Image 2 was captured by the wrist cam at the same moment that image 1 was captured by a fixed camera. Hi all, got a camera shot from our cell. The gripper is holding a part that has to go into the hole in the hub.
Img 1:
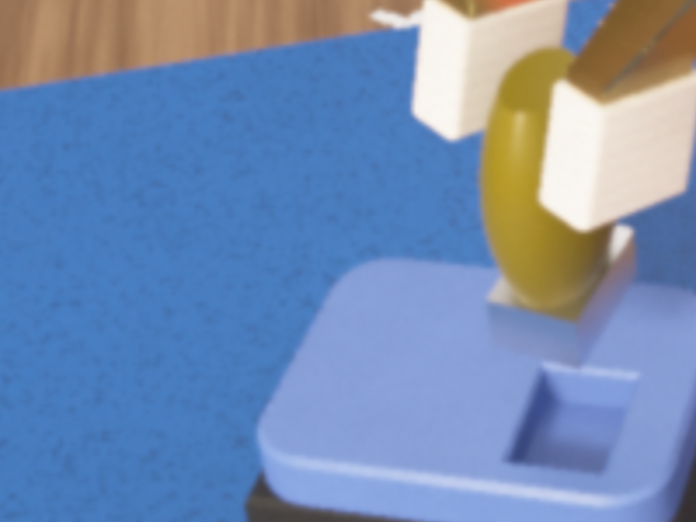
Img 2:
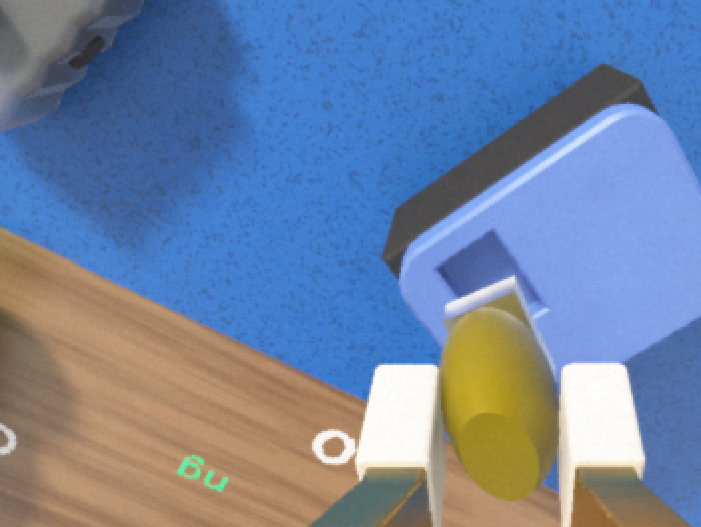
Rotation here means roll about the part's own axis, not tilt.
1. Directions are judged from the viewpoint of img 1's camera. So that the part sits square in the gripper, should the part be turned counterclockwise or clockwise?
clockwise
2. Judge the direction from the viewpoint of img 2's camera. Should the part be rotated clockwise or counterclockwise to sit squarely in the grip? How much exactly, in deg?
23 deg clockwise
